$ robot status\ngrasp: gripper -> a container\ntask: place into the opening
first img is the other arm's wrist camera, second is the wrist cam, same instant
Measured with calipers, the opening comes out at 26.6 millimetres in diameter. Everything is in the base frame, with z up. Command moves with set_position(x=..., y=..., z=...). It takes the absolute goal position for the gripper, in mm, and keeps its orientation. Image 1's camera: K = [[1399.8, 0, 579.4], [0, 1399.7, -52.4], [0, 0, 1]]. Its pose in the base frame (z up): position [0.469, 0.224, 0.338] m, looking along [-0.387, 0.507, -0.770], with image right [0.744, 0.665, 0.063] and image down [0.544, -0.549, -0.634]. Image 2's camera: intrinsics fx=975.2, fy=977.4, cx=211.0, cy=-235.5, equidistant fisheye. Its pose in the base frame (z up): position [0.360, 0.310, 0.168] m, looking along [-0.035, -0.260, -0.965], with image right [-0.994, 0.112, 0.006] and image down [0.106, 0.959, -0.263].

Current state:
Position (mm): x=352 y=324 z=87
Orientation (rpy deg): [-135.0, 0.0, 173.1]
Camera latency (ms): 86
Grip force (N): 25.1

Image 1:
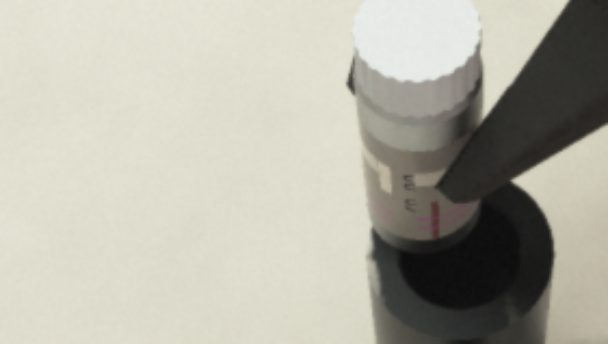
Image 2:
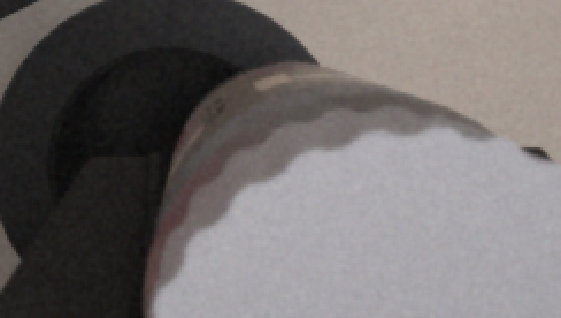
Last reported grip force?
25.1 N
